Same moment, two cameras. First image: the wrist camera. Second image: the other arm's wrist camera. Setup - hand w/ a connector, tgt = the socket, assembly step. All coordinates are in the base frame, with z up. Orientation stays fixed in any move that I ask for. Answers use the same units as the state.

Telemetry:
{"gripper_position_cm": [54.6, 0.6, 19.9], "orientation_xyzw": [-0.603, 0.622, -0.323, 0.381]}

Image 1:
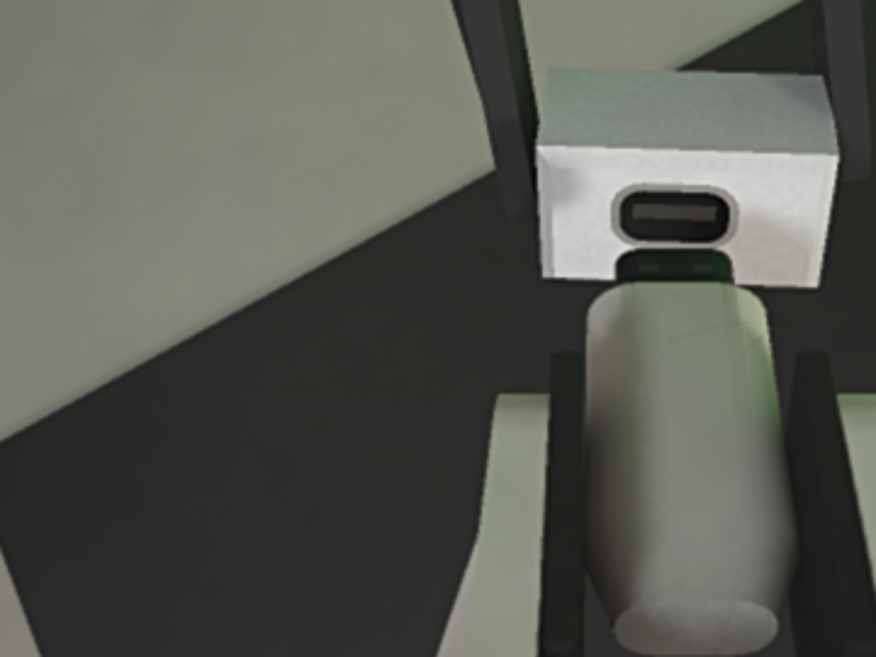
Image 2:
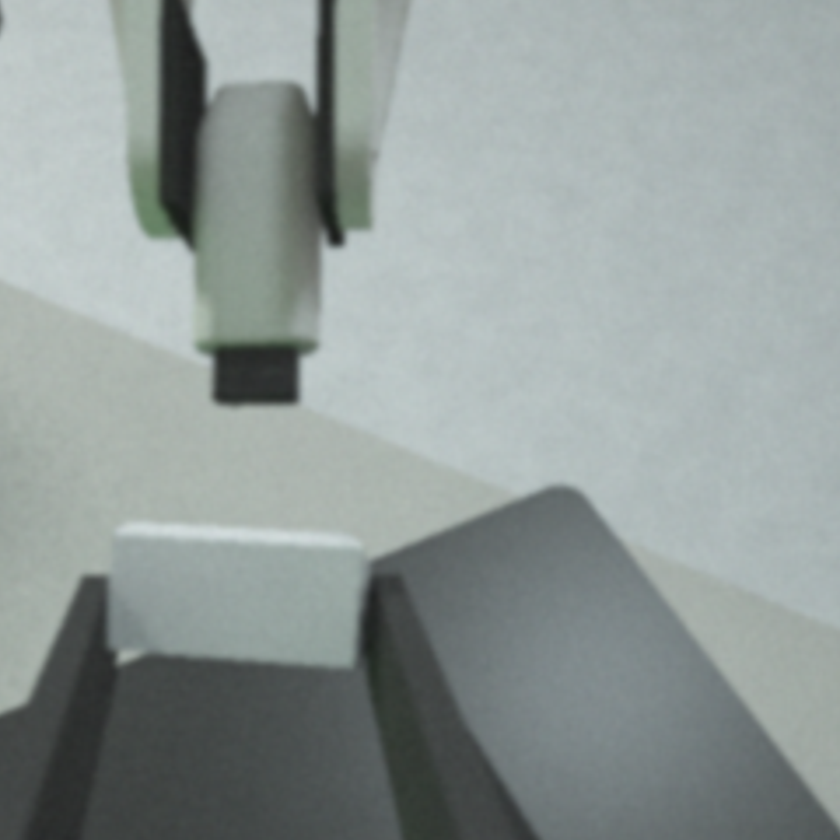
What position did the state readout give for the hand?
[54.6, 0.6, 19.9]
